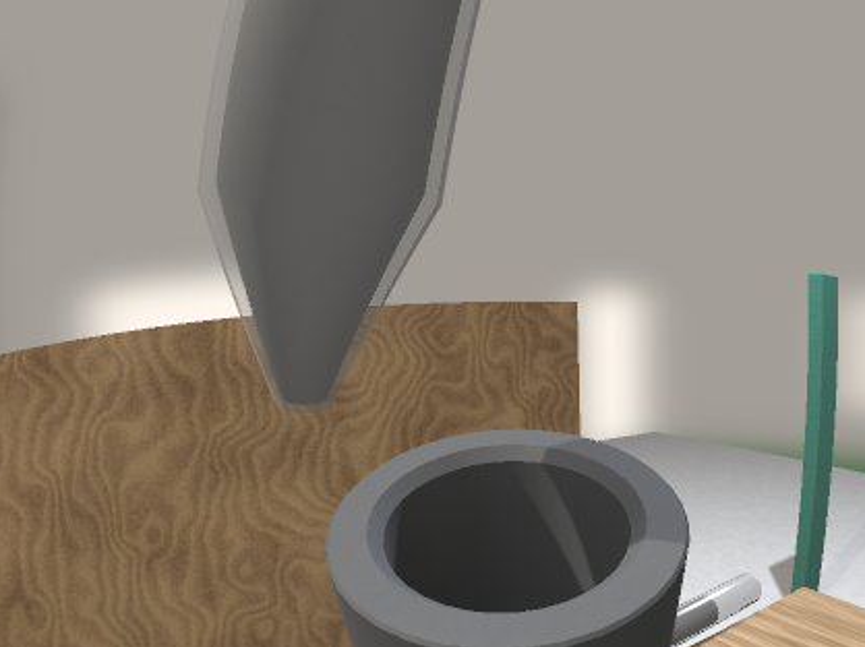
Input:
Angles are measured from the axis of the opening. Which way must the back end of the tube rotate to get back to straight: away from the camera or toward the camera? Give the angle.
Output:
Toward the camera, 4°
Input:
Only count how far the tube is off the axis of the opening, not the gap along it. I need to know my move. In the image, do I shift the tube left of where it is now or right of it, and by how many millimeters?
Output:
Right of it, 20 mm
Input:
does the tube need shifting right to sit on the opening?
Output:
yes
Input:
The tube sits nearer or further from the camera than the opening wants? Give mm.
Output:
Further, 9 mm.
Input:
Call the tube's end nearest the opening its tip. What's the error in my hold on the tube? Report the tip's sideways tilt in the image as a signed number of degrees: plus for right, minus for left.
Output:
-12°
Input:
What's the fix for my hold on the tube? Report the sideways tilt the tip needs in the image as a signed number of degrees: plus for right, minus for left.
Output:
12°
